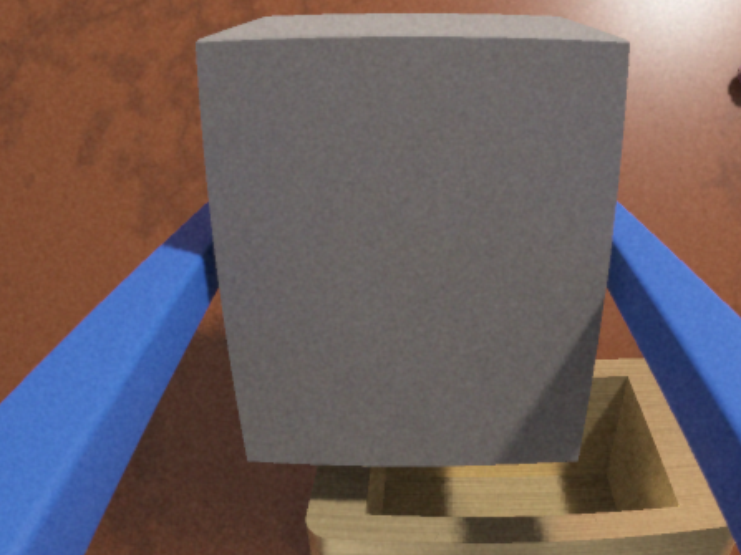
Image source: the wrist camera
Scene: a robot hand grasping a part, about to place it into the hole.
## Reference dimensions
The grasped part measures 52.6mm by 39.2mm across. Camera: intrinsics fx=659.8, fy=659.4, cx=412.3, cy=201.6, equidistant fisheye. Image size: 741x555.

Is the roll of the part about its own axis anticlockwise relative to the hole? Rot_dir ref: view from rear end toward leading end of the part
yes
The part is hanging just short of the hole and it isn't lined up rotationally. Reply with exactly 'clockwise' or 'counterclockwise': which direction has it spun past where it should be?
counterclockwise
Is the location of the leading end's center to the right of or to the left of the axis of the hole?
left
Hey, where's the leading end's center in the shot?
[412, 394]
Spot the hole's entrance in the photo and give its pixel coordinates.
[516, 439]
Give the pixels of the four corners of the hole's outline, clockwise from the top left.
[382, 376], [627, 375], [679, 506], [364, 514]
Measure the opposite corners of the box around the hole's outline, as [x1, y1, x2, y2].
[364, 375, 679, 514]
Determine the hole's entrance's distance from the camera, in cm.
12.8 cm
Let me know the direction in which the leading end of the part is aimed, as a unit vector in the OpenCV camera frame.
[0.00, 0.94, 0.34]
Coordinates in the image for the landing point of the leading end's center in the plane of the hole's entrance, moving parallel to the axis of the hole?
[412, 437]
